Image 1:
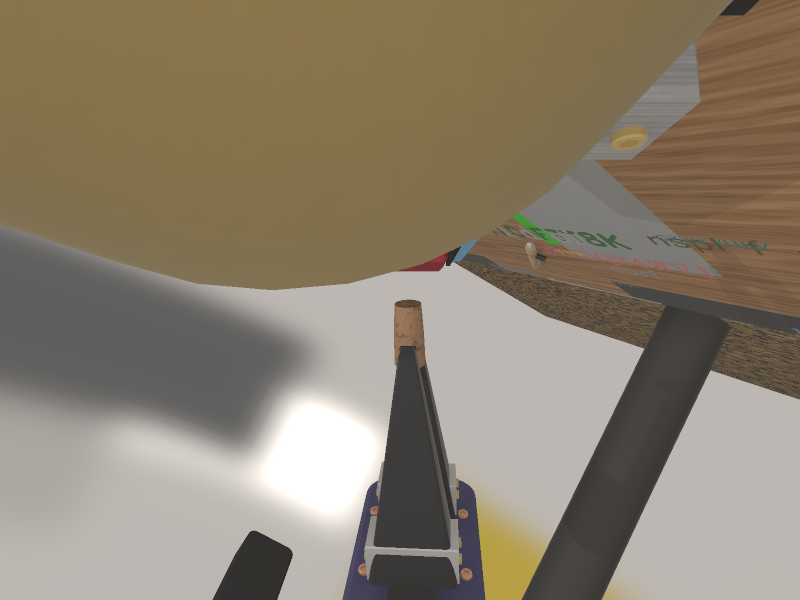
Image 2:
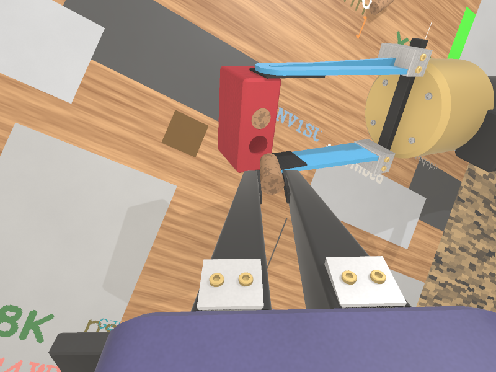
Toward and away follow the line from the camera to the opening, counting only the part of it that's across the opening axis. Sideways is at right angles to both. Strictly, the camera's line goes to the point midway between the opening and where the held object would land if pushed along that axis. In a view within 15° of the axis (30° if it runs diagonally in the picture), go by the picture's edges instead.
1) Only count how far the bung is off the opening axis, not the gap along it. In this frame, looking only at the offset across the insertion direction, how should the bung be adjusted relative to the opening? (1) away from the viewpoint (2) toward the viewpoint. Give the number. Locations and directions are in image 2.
2
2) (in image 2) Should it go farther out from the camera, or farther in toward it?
Farther in toward the camera, 2.6 mm.
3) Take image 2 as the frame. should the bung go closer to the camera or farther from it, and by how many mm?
closer to the camera, 2.6 mm
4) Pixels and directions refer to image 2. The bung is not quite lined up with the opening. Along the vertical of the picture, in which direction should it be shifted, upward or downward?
Upward
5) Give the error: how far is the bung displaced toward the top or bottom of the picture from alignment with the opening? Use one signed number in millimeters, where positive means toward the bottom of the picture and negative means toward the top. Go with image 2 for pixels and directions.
+2.9 mm
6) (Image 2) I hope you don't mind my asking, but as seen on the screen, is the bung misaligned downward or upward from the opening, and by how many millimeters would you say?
Downward, 2.9 mm
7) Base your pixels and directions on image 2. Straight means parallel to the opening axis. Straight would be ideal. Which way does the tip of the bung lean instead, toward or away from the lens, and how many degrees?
Away from the lens, 17°
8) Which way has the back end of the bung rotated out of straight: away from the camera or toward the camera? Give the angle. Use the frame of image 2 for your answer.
Toward the camera, 17°
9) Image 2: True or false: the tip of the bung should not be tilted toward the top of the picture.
True
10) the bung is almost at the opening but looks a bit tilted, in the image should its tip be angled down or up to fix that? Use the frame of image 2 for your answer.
its tip should be angled down.
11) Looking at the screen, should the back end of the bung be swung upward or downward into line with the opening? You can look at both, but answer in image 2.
upward
